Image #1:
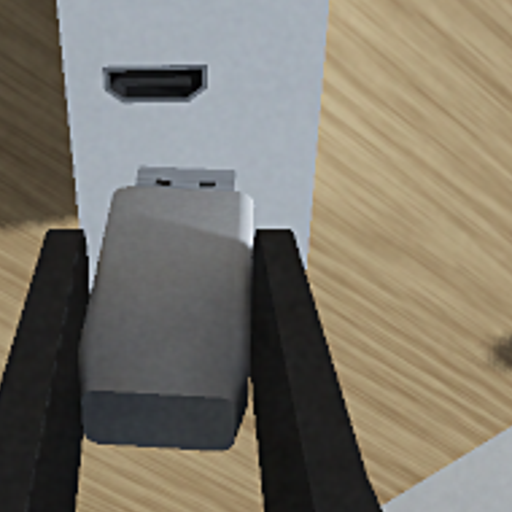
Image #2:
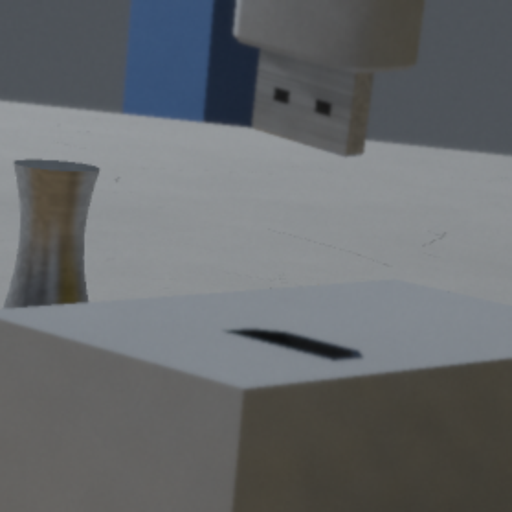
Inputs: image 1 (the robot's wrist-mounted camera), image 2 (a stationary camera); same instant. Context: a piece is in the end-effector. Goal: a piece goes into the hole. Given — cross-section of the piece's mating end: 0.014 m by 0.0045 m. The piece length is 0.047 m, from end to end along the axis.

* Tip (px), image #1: [186, 180]
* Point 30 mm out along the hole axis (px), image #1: [154, 201]
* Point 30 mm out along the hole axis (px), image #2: [329, 49]

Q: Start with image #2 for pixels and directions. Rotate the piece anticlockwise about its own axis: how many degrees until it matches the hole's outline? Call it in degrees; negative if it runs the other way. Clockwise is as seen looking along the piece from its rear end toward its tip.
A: 1
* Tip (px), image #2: [312, 141]

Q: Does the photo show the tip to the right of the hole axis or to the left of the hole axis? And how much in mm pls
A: 0.8 mm left

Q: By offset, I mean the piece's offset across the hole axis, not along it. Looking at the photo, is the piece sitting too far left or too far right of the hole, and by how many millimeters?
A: Too far left, 0.8 mm

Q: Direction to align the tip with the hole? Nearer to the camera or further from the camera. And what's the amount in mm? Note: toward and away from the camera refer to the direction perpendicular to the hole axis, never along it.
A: 6.0 mm nearer

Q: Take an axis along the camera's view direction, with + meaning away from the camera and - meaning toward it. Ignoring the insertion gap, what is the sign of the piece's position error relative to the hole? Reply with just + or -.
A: +

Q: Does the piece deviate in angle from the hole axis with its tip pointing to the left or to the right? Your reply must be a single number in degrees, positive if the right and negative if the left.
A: -1
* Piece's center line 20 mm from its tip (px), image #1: [176, 265]
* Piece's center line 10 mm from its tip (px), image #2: [324, 44]
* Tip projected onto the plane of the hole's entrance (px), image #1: [184, 104]
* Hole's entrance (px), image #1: [155, 84]
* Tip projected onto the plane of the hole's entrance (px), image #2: [293, 333]

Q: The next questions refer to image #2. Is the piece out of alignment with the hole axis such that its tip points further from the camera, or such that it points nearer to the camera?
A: Further

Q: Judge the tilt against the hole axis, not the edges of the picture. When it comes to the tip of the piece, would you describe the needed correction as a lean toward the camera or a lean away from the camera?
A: Toward
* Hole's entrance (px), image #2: [299, 343]

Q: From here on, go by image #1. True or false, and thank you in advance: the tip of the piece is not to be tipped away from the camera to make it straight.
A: True

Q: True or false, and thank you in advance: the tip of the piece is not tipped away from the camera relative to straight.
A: False
